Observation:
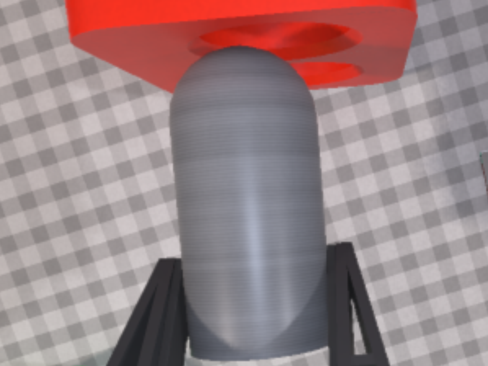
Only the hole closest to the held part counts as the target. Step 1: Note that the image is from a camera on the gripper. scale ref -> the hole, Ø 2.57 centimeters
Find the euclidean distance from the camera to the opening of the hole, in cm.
12.6 cm
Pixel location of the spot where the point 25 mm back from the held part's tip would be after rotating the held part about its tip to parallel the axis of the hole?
(253, 196)
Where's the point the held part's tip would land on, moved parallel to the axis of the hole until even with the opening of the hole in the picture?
(238, 47)
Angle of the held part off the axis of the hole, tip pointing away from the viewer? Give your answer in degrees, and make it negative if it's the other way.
2
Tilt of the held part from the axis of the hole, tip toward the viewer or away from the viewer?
away
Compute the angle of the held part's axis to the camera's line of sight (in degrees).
76
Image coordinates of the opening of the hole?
(276, 44)
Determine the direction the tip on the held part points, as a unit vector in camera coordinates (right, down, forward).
[-0.07, -0.99, -0.09]
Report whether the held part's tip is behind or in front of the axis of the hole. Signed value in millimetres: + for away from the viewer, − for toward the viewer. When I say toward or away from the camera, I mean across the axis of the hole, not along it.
0.9
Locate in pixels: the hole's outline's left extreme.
(199, 48)
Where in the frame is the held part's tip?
(238, 49)
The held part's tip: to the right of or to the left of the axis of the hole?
left
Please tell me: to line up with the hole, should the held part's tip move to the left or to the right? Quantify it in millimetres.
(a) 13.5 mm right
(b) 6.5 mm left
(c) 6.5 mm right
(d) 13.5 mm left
c
